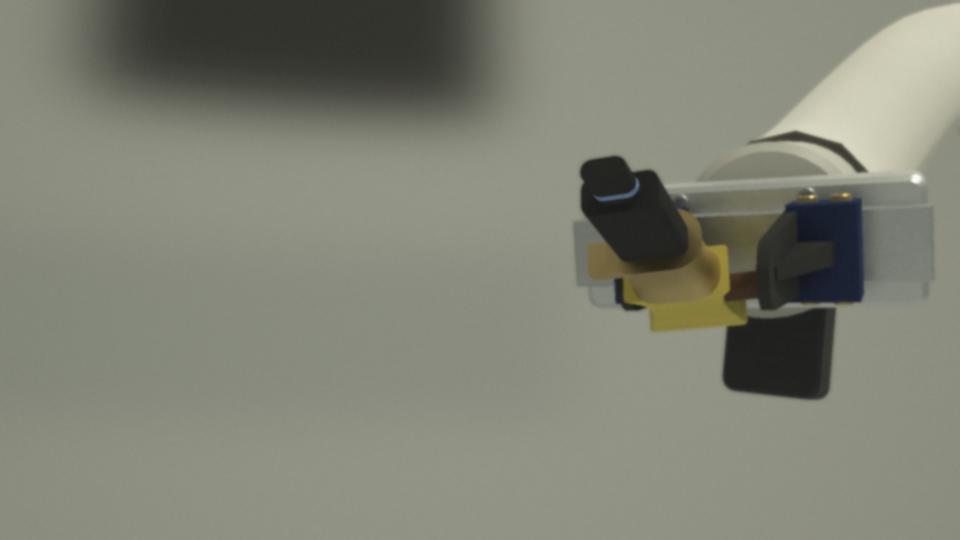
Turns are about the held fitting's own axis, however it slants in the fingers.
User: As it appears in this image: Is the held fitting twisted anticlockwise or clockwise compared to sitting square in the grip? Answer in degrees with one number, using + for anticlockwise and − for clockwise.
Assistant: +5.6
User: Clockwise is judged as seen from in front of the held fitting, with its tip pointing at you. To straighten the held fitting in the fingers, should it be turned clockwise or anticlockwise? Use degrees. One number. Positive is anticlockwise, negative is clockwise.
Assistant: -5.6
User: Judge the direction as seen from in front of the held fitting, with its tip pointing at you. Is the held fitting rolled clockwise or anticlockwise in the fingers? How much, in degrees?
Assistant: 5.6° anticlockwise
